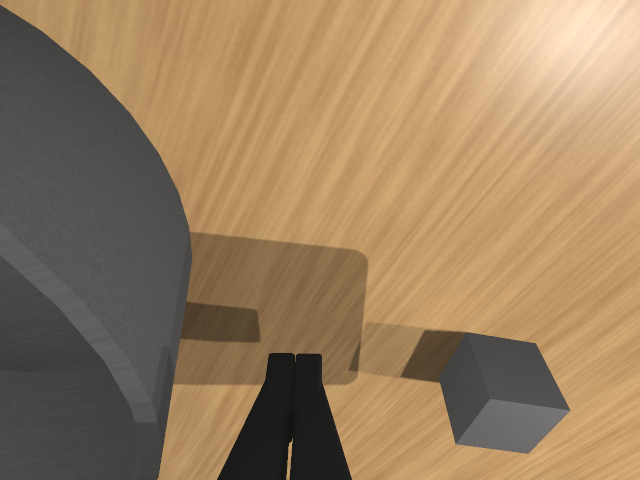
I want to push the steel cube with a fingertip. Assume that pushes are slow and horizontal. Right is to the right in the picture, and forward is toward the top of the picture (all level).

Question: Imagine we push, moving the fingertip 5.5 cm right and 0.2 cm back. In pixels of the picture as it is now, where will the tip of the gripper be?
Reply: (501, 376)

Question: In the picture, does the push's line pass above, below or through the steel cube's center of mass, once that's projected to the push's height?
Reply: Above it

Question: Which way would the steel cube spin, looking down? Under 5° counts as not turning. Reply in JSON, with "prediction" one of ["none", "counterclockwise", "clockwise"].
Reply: {"prediction": "clockwise"}
